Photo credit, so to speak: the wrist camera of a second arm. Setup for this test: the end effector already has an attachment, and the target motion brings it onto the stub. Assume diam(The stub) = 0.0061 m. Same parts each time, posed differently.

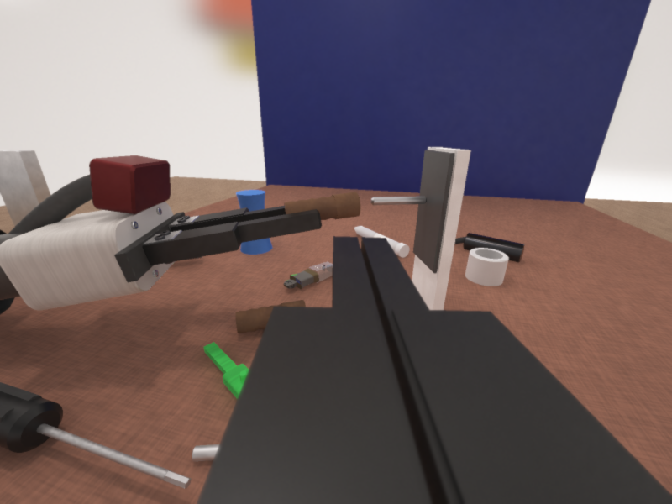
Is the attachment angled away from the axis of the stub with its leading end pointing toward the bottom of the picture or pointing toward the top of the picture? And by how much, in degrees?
up, 6°
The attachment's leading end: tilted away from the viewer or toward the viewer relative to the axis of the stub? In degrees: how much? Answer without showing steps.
away, 6°
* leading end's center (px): (357, 204)
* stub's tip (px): (371, 201)
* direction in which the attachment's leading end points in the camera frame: [0.97, -0.16, 0.20]

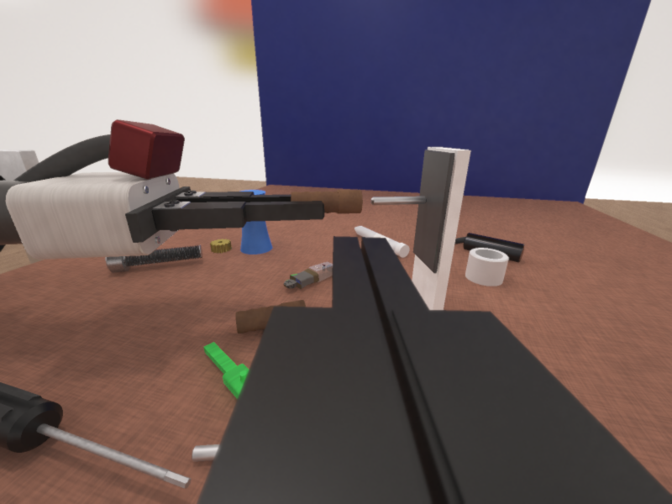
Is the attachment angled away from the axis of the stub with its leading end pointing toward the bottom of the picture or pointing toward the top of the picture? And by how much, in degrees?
0°
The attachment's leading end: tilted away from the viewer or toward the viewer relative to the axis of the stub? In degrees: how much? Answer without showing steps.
0°
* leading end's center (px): (360, 201)
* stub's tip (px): (371, 201)
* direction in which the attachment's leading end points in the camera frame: [0.99, -0.04, 0.12]

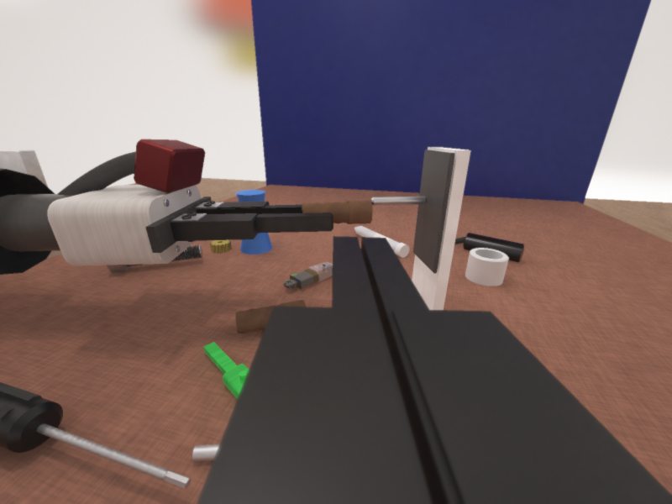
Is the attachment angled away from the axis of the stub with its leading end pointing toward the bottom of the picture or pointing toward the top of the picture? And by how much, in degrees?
0°
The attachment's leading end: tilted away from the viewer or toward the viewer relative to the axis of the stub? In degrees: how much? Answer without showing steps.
away, 1°
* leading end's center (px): (369, 212)
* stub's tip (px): (371, 201)
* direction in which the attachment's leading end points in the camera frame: [0.99, -0.04, 0.13]

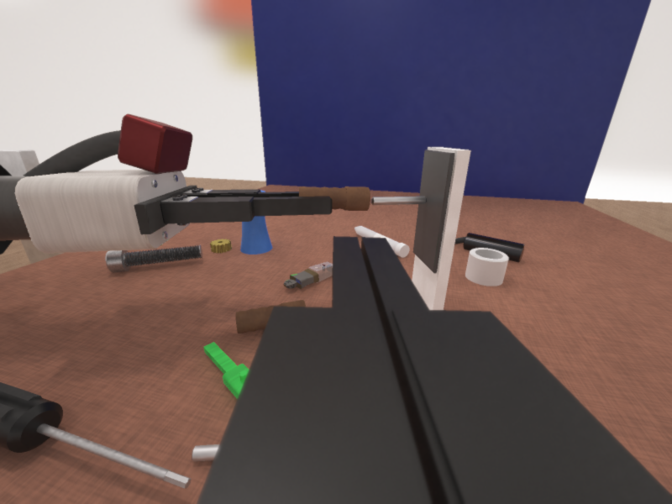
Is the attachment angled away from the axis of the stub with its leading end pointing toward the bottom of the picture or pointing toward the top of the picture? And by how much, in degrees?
down, 2°
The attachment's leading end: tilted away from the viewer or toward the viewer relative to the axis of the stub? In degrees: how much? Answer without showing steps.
0°
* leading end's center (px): (367, 199)
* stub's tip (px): (371, 201)
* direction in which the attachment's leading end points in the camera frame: [0.99, -0.01, 0.13]

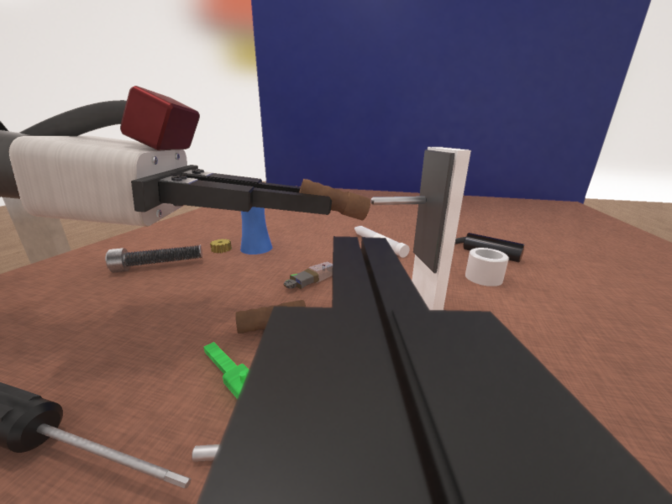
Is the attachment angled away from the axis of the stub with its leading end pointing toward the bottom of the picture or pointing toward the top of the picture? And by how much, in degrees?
down, 18°
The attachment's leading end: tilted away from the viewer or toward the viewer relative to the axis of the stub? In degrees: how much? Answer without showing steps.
away, 4°
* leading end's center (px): (365, 209)
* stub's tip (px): (371, 201)
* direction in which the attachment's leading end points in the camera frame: [0.94, 0.25, 0.23]

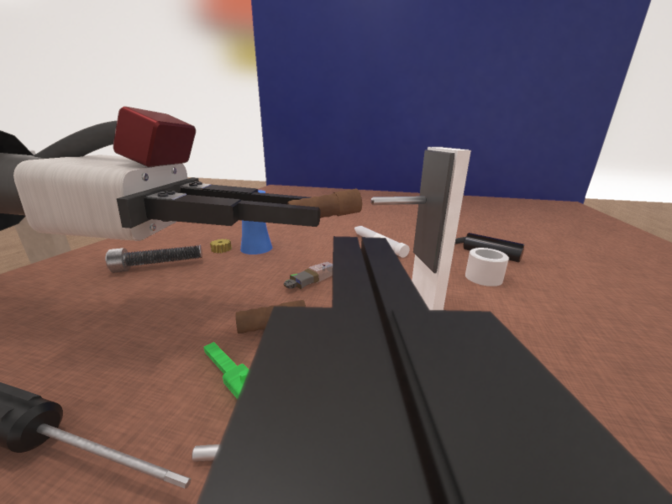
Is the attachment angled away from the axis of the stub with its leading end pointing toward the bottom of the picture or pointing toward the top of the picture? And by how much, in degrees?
up, 8°
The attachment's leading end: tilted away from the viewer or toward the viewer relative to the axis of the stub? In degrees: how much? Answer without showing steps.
away, 9°
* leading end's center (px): (357, 200)
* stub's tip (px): (371, 201)
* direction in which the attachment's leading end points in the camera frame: [0.95, -0.21, 0.25]
